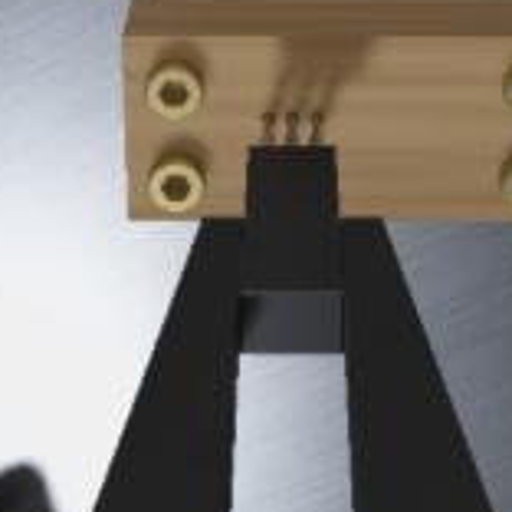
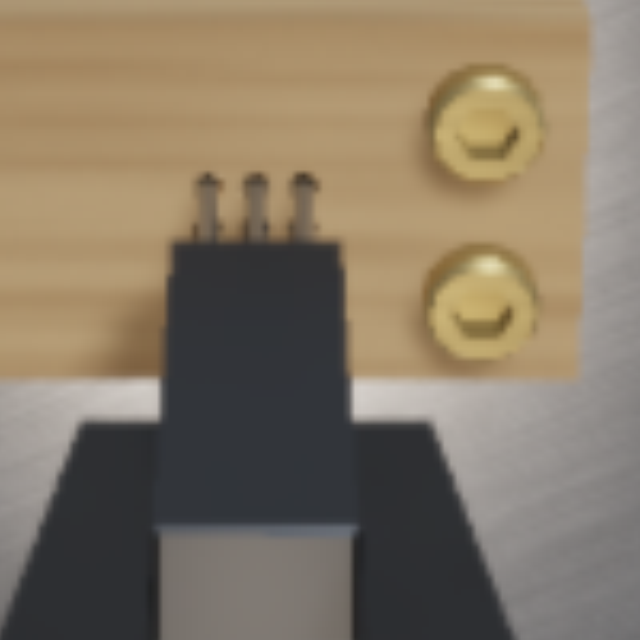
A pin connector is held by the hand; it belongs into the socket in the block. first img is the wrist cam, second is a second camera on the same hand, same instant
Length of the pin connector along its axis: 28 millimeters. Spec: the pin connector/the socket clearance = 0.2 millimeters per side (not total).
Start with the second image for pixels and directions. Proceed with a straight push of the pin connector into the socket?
Yes. It's lined up and straight, so push it straight in.

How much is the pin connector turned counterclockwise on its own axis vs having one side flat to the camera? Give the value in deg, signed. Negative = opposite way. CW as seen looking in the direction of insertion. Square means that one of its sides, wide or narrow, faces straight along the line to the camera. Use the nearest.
0
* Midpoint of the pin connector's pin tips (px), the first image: [291, 130]
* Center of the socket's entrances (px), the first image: [292, 129]
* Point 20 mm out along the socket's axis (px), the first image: [292, 258]
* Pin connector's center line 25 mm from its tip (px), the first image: [292, 299]
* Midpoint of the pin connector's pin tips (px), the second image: [256, 210]
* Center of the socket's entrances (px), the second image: [255, 208]
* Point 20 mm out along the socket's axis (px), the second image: [255, 461]
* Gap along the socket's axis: 0.2 mm
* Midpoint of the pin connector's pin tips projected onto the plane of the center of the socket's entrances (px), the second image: [256, 208]
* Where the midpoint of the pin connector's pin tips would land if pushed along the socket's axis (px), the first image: [291, 129]
